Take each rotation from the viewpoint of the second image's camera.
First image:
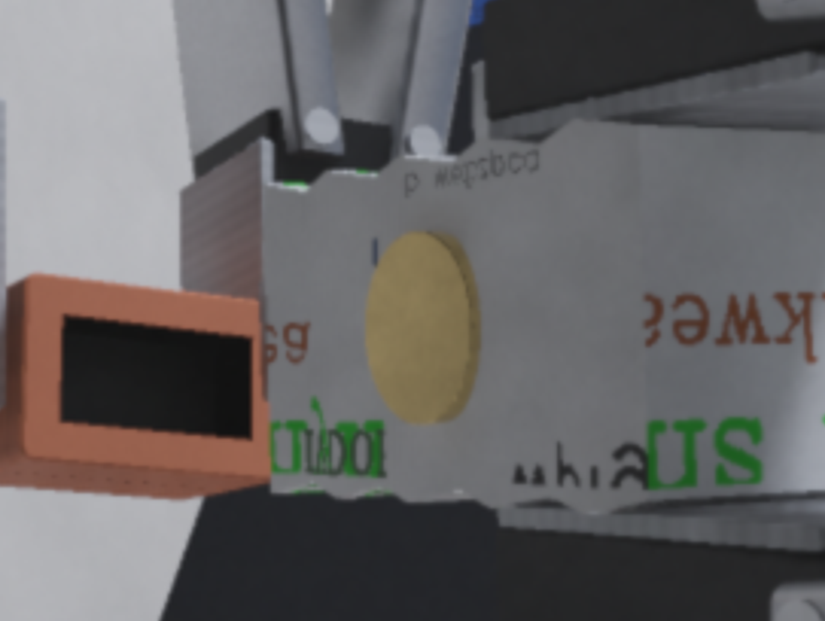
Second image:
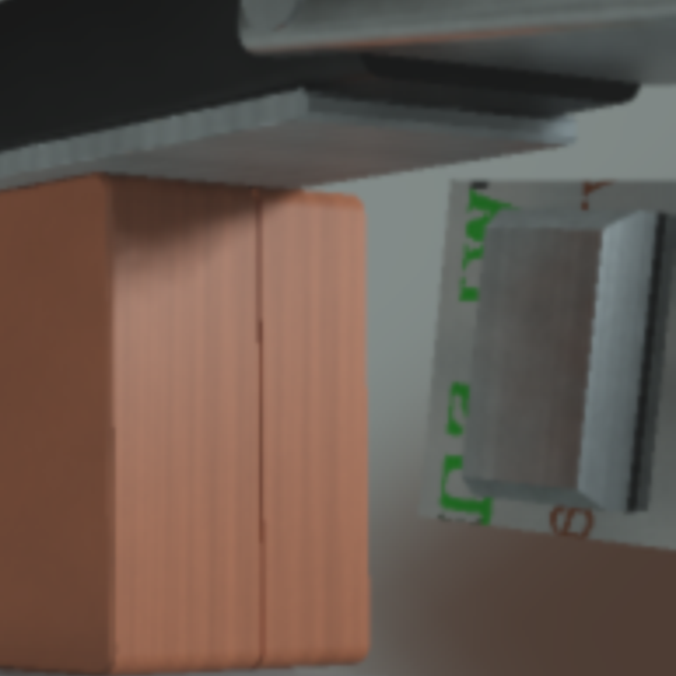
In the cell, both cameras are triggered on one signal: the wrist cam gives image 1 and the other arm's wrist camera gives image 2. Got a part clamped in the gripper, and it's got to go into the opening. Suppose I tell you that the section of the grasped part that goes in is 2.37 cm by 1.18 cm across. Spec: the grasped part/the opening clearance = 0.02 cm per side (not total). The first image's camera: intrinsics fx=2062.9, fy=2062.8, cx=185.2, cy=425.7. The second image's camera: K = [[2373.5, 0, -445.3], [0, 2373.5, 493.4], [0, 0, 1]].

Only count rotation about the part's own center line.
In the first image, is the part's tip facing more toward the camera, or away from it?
Away
